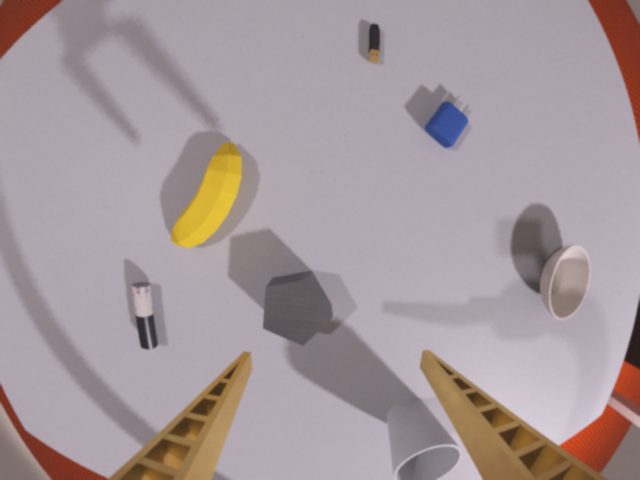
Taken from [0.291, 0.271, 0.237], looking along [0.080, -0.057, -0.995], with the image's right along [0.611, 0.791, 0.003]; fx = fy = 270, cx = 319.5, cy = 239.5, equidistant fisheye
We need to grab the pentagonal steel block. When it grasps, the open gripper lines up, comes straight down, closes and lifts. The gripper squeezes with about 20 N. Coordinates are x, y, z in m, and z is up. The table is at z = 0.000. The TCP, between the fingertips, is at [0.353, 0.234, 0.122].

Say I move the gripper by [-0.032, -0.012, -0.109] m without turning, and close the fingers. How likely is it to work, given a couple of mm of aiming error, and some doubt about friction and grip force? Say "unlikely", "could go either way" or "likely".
could go either way

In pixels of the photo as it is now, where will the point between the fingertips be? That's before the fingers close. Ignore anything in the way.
[296, 276]

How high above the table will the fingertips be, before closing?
0.013 m

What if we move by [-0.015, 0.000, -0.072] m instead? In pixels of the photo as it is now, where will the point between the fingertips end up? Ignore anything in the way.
[319, 297]

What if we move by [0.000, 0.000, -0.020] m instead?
[335, 344]
